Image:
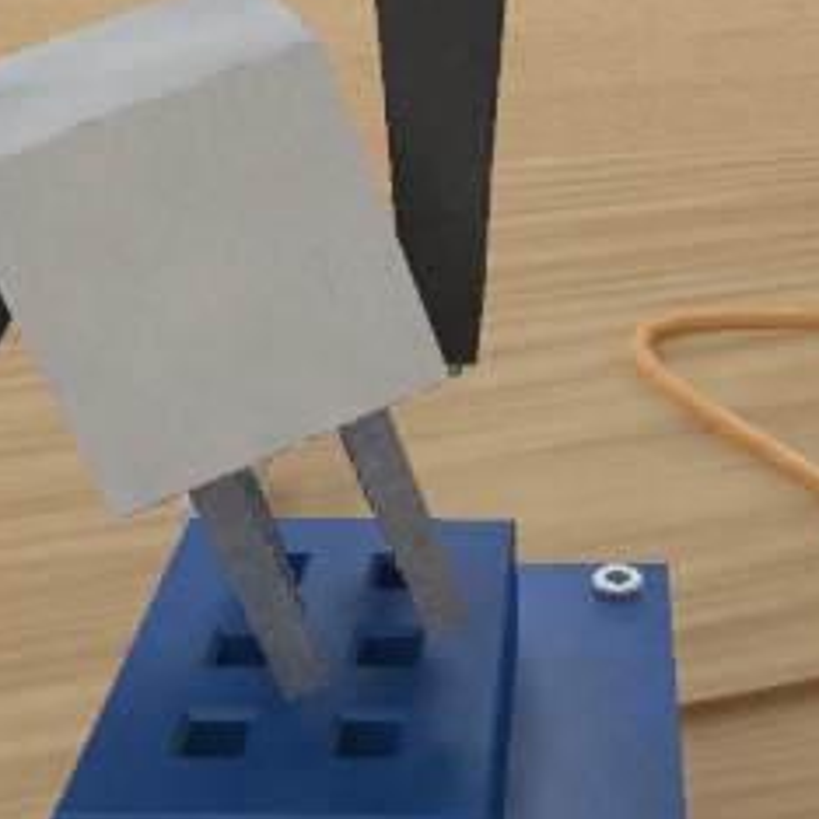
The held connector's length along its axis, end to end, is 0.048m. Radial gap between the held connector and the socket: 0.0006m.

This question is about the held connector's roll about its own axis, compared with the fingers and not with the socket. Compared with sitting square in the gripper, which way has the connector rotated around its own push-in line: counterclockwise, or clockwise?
It has rotated counterclockwise, by 19 degrees.
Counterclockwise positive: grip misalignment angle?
+19°
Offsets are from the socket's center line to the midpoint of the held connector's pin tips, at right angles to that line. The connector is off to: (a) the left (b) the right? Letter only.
b
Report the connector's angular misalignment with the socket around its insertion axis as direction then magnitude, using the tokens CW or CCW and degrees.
CCW 19
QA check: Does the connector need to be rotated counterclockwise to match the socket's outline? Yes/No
No
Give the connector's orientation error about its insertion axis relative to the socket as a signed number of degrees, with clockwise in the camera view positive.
-19°
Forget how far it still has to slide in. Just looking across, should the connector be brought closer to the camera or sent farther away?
closer
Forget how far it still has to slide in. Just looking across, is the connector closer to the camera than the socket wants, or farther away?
farther away
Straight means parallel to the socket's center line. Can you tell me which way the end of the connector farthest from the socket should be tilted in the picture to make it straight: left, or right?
Right
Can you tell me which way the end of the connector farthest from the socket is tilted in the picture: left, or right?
Left
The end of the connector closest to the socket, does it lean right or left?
It leans right.
